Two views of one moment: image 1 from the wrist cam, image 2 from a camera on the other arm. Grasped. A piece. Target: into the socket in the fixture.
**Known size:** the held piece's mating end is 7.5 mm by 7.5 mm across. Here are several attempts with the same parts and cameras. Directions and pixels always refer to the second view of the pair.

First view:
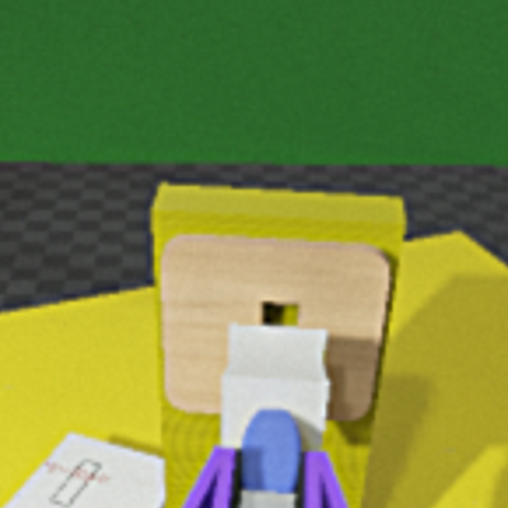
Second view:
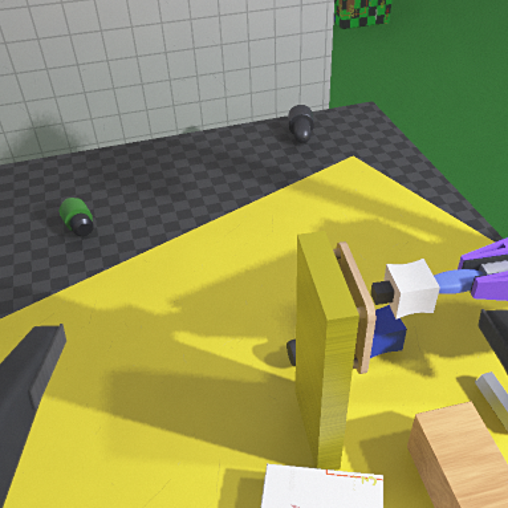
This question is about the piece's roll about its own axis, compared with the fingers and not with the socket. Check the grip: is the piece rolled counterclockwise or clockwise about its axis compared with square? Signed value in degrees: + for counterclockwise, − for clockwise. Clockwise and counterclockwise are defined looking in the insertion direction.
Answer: 0
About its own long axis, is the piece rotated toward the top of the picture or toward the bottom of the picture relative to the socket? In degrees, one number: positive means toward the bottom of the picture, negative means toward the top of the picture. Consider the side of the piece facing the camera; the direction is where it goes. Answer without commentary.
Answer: 0
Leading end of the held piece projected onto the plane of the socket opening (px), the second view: [355, 296]
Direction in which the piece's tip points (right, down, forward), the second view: [-0.98, 0.14, -0.13]
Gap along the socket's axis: 8.9 mm

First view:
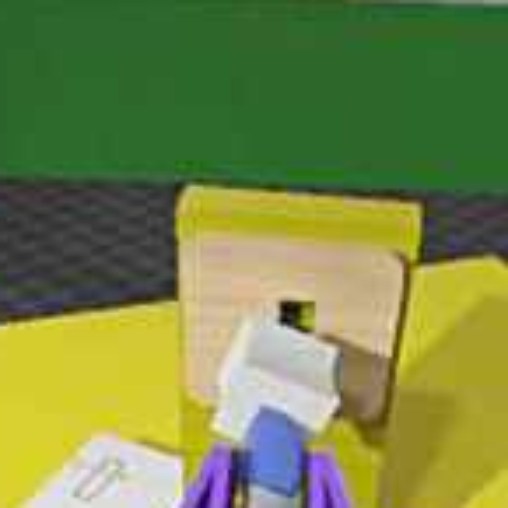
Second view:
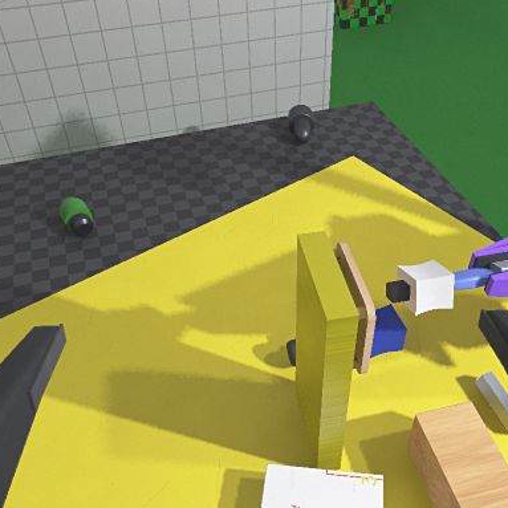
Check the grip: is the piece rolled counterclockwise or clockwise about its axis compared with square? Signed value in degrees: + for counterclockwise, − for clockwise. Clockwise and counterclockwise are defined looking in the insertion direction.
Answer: -21
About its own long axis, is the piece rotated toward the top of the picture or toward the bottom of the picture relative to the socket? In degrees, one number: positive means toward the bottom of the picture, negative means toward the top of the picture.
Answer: -21
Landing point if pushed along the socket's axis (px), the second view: [357, 297]
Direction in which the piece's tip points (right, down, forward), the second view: [-0.97, 0.16, -0.20]
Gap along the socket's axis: 15.4 mm

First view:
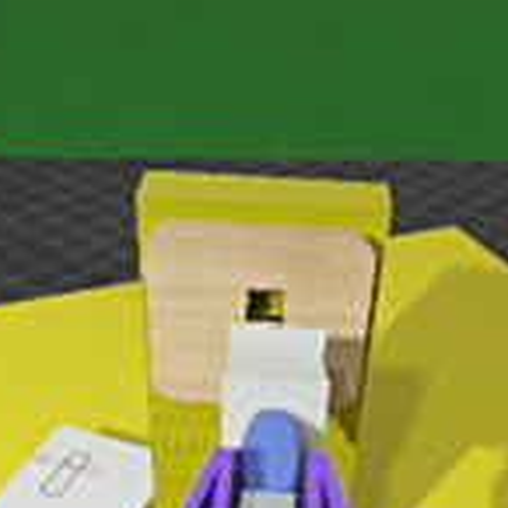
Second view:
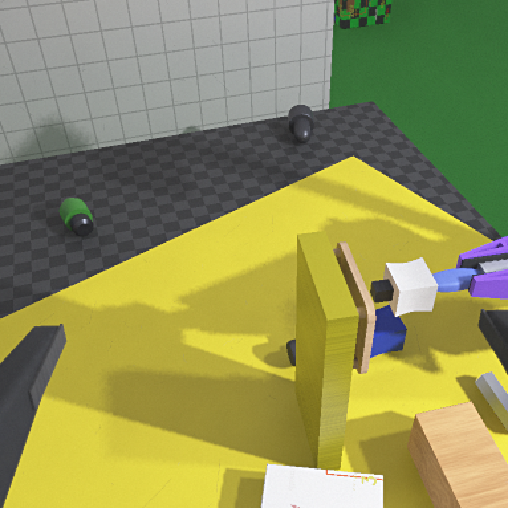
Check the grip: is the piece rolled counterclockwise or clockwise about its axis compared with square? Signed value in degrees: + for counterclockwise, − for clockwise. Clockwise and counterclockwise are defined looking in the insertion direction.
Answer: 0
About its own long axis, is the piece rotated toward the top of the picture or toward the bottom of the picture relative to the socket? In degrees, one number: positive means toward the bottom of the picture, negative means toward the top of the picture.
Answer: 0
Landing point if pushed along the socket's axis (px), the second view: [352, 295]
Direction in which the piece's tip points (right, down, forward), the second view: [-0.98, 0.14, -0.13]
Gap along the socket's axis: 10.1 mm

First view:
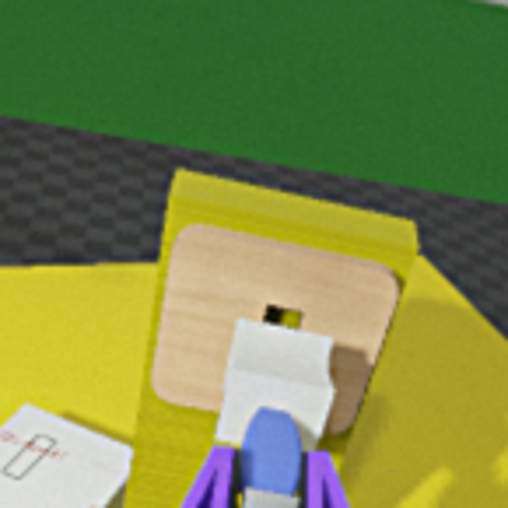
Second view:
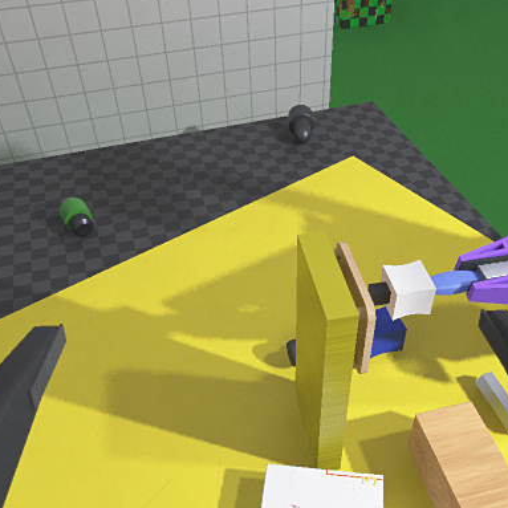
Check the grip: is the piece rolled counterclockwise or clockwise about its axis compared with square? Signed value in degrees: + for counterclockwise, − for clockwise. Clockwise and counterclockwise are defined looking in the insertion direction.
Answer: -10
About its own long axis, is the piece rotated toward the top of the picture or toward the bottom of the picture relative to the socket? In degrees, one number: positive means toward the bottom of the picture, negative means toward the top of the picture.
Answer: 0
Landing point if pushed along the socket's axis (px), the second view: [355, 297]
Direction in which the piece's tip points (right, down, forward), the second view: [-0.98, 0.14, -0.13]
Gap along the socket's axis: 7.1 mm

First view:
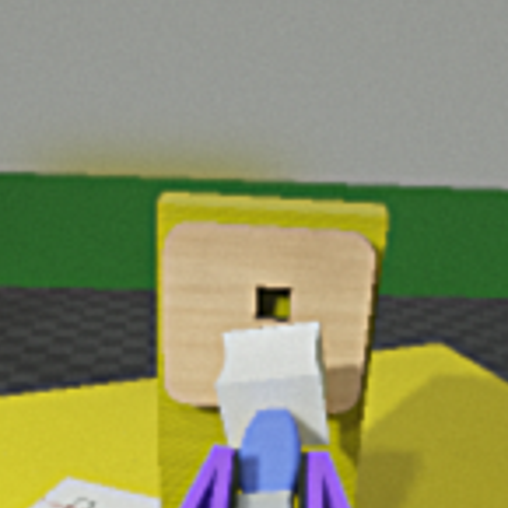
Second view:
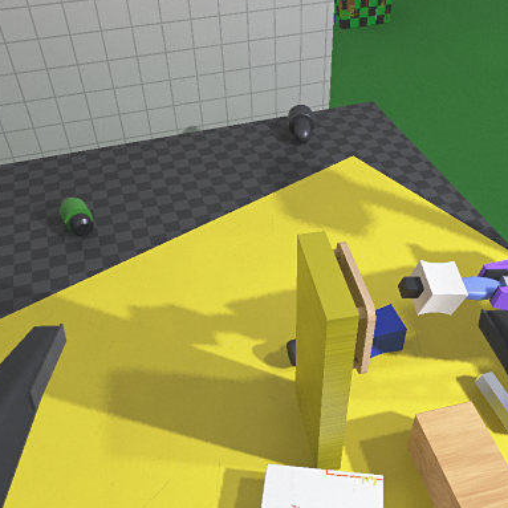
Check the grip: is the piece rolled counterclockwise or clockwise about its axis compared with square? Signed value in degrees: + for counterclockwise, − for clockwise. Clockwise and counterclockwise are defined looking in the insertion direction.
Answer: 11
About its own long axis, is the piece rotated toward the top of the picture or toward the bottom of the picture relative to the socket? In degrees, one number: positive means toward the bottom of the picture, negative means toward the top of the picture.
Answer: 11
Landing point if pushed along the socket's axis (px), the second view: [353, 294]
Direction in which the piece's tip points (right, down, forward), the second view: [-0.96, -0.02, -0.28]
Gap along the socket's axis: 24.0 mm
